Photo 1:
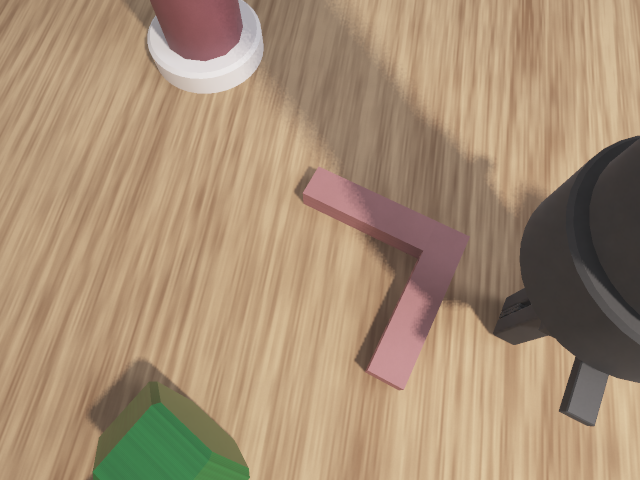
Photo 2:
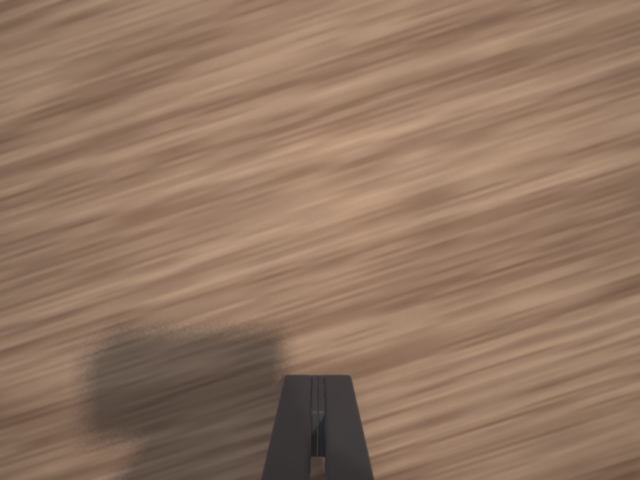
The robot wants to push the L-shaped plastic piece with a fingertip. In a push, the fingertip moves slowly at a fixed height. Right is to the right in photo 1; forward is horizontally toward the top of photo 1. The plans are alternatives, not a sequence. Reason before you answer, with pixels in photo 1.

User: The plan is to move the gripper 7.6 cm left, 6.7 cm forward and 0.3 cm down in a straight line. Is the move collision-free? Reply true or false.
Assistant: Path of the gripper's tip: (511, 320) to (386, 225)
Height above the table: 0.5 cm to 0.2 cm
After 4.0 cm, a finger hits the L-shaped plastic piece at (455, 269).
Answer: false

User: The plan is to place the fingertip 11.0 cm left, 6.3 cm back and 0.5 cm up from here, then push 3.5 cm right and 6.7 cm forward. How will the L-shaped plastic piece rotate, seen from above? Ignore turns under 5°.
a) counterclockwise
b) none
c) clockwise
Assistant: Center of mass: (394, 259)
Path: (341, 427) to (395, 312)
Looking along the push, its line passes 1.5 cm right of the center of mass.
Pushing on the right turns it counterclockwise.
Answer: a

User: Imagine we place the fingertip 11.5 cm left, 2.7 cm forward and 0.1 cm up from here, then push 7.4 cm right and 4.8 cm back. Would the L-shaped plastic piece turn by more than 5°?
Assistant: Center of mass: (394, 259)
Path: (332, 279) to (451, 354)
Looking along the push, its line passes 3.3 cm right of the center of mass.
Pushing on the right turns it counterclockwise.
Answer: Yes

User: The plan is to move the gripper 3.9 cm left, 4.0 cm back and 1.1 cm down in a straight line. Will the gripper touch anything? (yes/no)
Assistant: Path of the gripper's tip: (511, 320) to (451, 387)
Height above the table: 0.5 cm to -0.7 cm
After 2.5 cm, a finger hits the table at (495, 357).
Answer: yes

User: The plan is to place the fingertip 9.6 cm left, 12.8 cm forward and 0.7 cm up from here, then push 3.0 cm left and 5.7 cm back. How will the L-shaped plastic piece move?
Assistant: Center of mass: (394, 259)
Path: (357, 143) to (315, 215)
Looking along the push, its line passes 6.1 cm right of the center of mass.
Pushing on the right turns it counterclockwise.
Answer: It slides, and turns counterclockwise by about 30° (seen from above).

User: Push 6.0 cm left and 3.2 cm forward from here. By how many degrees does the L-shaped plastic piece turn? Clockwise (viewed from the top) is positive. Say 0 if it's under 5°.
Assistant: Center of mass: (394, 259)
Path: (511, 320) to (414, 273)
Looking along the push, its line passes 0.1 cm left of the center of mass.
That leaves almost no lever to turn it.
Answer: 0

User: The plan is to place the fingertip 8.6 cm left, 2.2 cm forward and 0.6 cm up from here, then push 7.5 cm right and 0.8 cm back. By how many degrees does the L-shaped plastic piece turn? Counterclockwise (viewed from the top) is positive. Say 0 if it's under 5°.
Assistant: Center of mass: (394, 259)
Path: (377, 284) to (495, 297)
Looking along the push, its line passes 1.9 cm right of the center of mass.
Pushing on the right turns it counterclockwise.
Answer: 20

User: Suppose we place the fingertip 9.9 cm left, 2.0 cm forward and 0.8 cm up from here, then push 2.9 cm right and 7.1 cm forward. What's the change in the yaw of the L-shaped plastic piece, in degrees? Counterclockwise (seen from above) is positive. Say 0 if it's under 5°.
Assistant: Center of mass: (394, 259)
Path: (357, 286) to (395, 186)
Looking along the push, its line passes 1.7 cm left of the center of mass.
Pushing on the left turns it clockwise.
Answer: -14
